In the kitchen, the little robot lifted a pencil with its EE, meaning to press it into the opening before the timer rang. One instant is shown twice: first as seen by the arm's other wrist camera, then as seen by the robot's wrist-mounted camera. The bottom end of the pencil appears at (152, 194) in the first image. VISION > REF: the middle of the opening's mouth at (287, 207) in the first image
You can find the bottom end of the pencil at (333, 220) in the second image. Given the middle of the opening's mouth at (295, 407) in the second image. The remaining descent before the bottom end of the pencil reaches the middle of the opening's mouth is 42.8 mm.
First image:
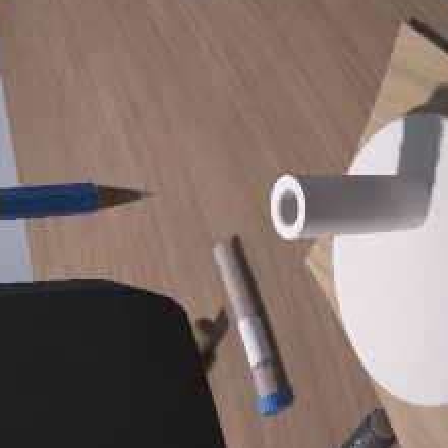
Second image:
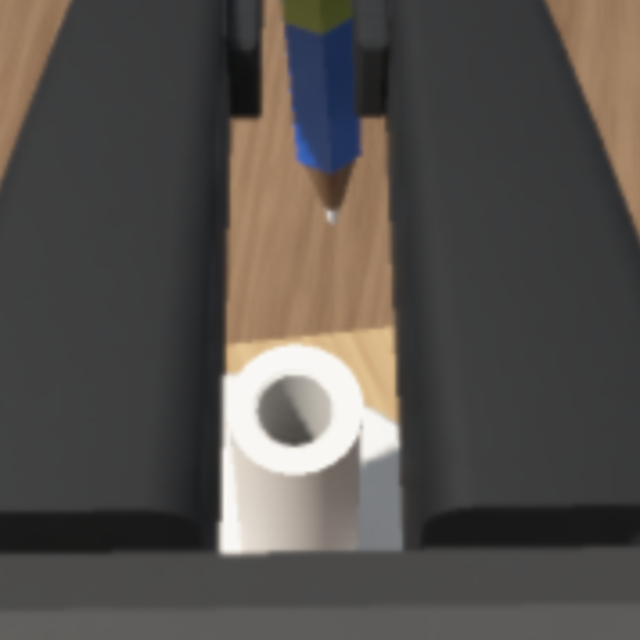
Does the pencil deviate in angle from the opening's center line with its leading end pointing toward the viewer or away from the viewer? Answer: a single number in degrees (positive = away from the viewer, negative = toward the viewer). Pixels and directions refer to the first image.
-2.0

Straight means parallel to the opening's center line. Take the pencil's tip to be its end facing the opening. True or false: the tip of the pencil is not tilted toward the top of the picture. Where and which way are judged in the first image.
False

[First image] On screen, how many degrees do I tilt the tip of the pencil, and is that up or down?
1.7°, down

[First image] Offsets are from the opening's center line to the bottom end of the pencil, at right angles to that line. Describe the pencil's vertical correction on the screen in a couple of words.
Move it down

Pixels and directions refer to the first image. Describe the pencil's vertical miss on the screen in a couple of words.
Too far up

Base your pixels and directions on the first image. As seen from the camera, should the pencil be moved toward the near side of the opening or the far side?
far

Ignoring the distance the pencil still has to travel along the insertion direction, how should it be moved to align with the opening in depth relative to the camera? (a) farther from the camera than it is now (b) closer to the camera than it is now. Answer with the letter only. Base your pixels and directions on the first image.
a
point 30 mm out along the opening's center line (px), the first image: (194, 211)
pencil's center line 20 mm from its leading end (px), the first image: (74, 199)
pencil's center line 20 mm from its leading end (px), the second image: (326, 116)
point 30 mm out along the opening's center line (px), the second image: (292, 293)
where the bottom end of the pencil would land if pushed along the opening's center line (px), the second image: (331, 393)
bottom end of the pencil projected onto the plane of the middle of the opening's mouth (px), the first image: (291, 190)

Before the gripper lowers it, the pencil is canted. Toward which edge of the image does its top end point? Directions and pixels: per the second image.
Left

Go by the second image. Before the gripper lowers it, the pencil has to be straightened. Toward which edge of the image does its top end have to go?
Right
